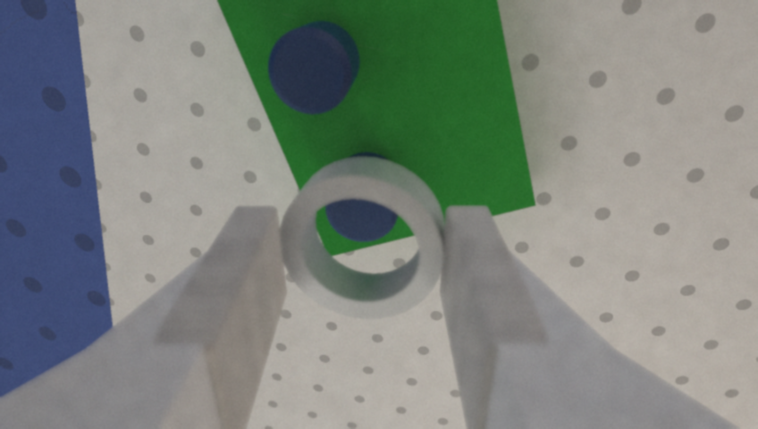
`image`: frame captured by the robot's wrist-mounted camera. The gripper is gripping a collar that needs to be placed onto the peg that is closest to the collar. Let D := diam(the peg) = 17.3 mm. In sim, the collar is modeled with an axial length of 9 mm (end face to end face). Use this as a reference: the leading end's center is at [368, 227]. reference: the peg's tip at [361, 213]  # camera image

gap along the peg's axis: 20.4 mm
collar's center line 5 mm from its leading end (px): [363, 241]
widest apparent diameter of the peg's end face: 61 px
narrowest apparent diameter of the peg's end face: 54 px
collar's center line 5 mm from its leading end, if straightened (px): [366, 241]
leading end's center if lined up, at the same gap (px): [351, 261]
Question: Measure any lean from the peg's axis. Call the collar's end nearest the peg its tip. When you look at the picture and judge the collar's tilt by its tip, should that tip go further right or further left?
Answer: The tip should go further left.
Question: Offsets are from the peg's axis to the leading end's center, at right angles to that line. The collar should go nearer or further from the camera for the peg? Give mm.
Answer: Further, 7.9 mm.
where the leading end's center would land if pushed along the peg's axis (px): [375, 184]
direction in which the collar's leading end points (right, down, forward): [0.16, -0.45, 0.88]
